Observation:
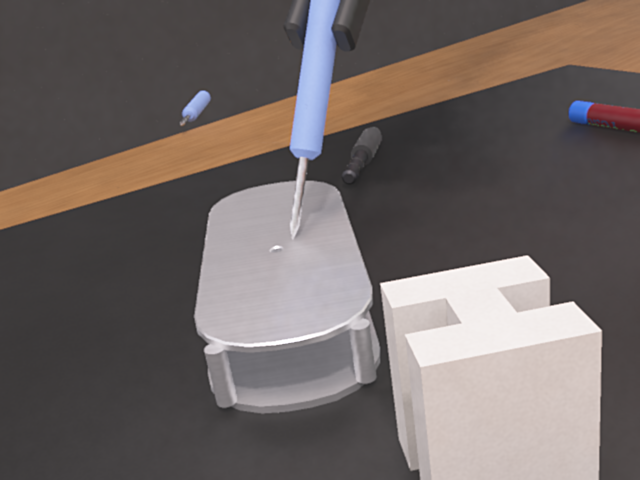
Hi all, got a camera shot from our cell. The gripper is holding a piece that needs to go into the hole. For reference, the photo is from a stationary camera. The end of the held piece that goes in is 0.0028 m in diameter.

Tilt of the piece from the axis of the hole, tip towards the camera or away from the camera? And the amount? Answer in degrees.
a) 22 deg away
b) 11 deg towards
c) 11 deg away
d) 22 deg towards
d
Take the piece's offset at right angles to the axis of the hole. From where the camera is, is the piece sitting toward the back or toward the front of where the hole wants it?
back
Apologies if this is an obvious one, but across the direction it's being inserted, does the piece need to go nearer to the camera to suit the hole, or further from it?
nearer
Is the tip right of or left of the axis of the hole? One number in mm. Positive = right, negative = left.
5
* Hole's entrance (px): (276, 249)
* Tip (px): (292, 239)
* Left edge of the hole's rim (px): (270, 250)
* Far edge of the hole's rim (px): (276, 247)
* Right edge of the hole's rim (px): (282, 248)
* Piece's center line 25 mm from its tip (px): (304, 156)
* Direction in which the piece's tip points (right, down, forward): [-0.14, 0.99, 0.01]
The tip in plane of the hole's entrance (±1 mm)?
Yes
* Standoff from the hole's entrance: 0 mm
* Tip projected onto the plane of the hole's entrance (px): (292, 240)
